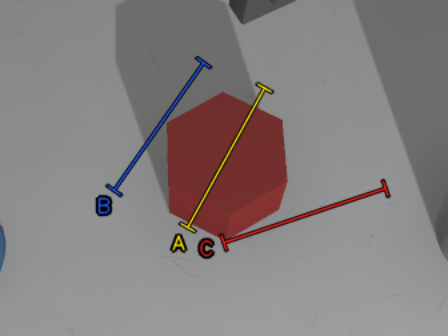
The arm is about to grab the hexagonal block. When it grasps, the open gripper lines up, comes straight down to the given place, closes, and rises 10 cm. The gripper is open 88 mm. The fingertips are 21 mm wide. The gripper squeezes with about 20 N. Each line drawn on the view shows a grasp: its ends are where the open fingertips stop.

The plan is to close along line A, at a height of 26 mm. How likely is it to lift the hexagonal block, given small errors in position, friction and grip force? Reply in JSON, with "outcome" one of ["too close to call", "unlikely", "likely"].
{"outcome": "likely"}
